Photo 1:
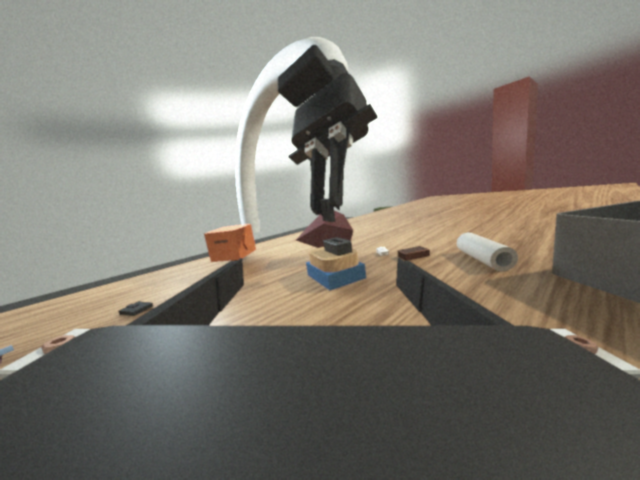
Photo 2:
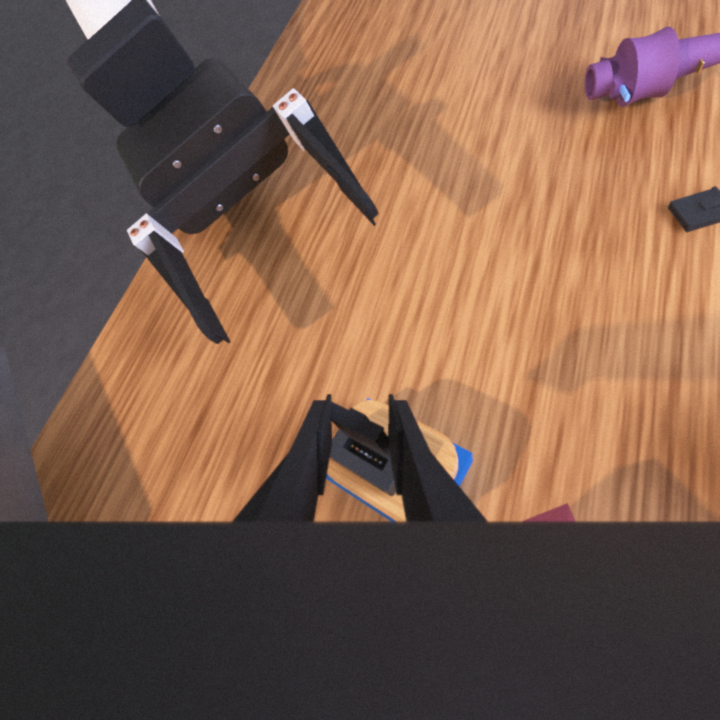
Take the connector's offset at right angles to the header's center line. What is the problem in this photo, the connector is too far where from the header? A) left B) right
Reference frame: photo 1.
A
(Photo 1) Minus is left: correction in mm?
5.9 mm
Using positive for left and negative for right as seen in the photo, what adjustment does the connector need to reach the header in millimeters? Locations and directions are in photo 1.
-5.9 mm
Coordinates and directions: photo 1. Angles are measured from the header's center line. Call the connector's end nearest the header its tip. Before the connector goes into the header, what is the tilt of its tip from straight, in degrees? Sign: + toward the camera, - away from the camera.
-2°
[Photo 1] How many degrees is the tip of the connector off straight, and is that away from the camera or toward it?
2°, away from the camera
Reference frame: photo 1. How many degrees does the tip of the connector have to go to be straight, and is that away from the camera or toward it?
2°, toward the camera
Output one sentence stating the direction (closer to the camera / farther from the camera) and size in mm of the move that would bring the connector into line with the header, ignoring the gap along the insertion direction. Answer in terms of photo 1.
Move it 5.1 mm closer to the camera.
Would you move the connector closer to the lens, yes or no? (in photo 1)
Yes
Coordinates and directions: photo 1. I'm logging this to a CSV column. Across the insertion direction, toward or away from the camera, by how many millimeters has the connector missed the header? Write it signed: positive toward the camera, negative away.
-5.1
